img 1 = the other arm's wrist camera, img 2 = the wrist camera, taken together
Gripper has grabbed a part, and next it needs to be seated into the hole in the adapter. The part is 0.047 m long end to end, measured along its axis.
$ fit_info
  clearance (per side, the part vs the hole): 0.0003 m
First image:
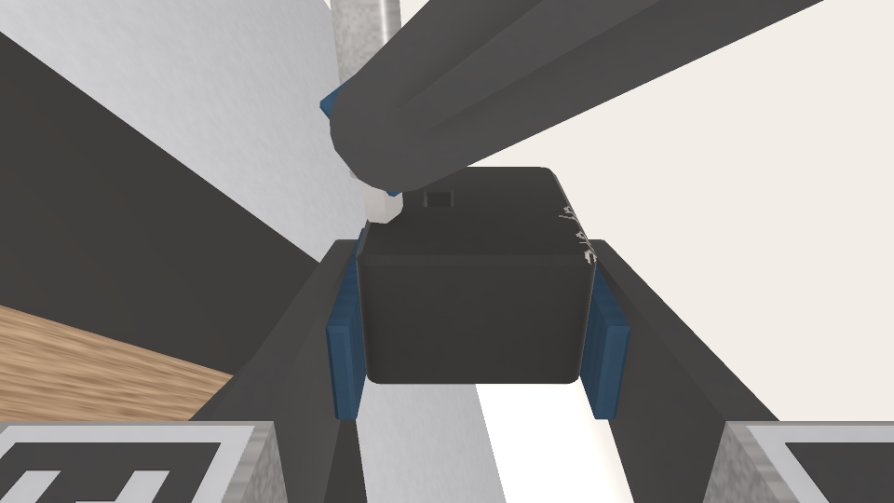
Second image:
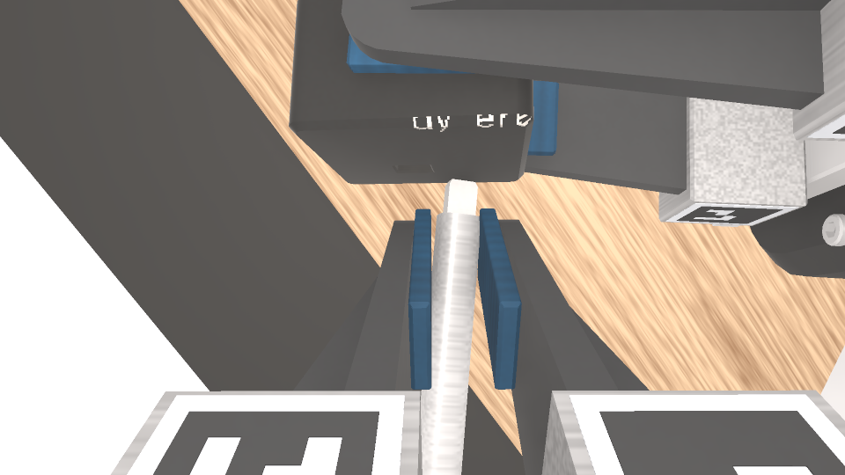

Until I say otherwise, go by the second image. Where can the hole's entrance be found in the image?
[413, 169]

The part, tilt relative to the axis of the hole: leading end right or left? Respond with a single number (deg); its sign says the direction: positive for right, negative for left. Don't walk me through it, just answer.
+4

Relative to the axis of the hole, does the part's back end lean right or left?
Left

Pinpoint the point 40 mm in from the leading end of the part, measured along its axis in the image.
[440, 434]

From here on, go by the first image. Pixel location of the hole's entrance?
[438, 197]

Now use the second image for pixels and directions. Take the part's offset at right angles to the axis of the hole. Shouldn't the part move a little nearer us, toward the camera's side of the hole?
Yes

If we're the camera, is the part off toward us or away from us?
away from us

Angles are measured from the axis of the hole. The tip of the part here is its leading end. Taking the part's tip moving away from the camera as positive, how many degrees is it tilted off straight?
-3°

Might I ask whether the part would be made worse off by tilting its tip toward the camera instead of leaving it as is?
Yes

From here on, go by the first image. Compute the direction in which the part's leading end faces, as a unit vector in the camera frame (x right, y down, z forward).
[0.04, 0.91, 0.41]

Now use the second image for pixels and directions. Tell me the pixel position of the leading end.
[461, 181]

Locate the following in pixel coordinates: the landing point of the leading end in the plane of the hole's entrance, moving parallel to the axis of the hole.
[461, 179]

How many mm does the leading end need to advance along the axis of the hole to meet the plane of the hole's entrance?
0.3 mm

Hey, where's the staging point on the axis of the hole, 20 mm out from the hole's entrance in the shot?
[410, 300]

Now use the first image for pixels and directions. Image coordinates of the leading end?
[385, 217]

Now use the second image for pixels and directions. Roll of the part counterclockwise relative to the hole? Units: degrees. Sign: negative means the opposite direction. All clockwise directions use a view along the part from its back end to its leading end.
-21

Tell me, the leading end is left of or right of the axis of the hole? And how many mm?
Right, 7.6 mm

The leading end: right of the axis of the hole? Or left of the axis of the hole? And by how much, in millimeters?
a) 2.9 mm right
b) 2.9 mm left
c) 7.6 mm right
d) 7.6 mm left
c

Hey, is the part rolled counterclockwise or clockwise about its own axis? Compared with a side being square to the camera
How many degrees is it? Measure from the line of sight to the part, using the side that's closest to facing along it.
Clockwise, 16 degrees

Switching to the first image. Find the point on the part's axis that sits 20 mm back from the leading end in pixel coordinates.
[369, 44]

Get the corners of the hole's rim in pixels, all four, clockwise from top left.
[426, 190], [451, 190], [451, 205], [425, 205]

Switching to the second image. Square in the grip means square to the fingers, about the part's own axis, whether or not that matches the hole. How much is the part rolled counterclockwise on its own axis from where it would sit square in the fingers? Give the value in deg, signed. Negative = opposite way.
-14

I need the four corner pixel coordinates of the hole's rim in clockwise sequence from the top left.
[393, 166], [429, 165], [432, 172], [398, 172]

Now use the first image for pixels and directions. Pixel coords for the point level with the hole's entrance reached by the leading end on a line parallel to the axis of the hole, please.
[385, 219]

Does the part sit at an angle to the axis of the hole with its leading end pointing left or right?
Right

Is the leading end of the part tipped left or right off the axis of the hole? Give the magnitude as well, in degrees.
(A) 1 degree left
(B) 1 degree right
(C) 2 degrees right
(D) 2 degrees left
C

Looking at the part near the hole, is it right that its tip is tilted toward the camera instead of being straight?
Yes

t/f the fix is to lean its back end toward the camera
true
